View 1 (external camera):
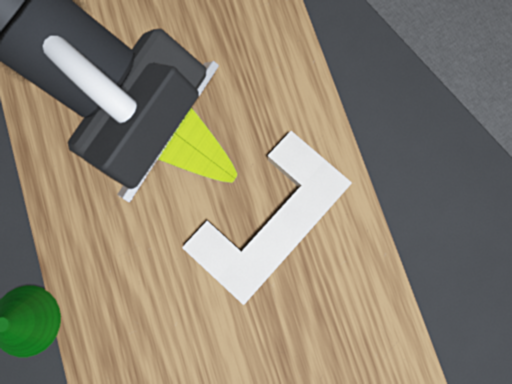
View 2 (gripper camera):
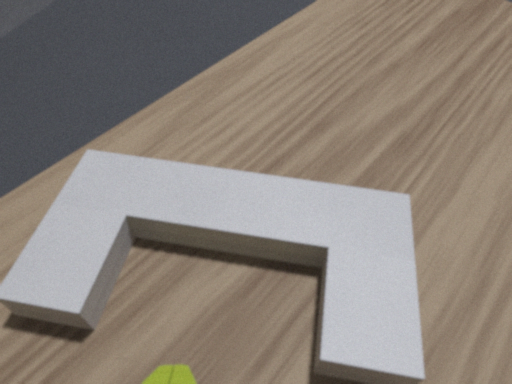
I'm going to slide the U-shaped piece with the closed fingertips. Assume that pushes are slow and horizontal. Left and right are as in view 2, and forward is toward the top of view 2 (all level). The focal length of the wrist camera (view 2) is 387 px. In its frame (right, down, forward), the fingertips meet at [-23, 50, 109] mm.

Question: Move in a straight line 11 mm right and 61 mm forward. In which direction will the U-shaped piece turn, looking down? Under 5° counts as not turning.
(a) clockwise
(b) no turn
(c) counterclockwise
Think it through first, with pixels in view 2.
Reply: The push goes from [174, 370] to [225, 198].
In view 2, it goes mostly up.
The center of mass is at [227, 236].
The push's line passes left of the center of mass.
Pushing up, left of the center of mass, turns it clockwise.
Answer: a
